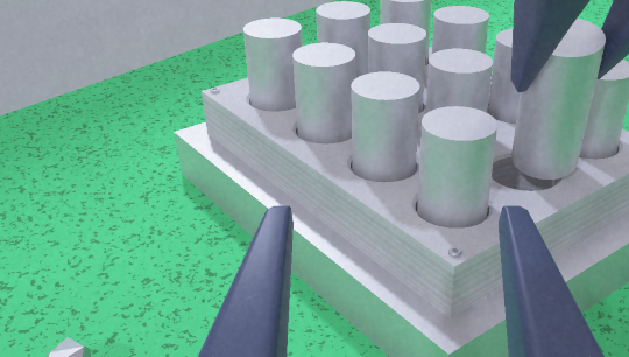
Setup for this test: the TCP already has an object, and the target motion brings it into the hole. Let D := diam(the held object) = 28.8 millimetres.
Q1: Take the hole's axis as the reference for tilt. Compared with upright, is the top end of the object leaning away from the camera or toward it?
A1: toward
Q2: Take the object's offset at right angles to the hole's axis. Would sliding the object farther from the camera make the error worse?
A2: Yes
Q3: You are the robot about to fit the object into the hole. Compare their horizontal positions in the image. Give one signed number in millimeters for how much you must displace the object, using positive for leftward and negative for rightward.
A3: +7.7 mm
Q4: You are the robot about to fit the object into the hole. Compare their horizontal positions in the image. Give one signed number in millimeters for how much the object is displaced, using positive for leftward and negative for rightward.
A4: -7.7 mm
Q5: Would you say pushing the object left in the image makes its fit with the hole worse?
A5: No
